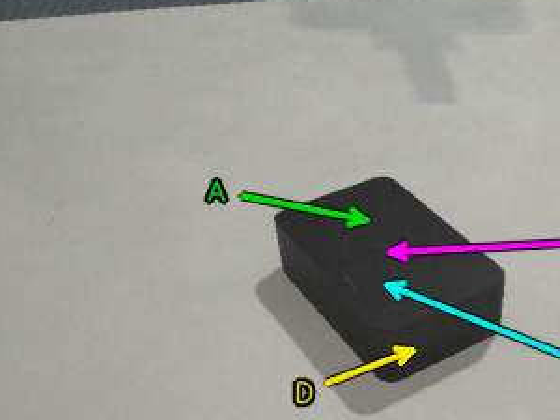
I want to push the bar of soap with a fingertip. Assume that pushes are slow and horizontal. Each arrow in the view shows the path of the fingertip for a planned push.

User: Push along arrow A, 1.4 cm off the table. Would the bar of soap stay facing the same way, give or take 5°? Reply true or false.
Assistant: false
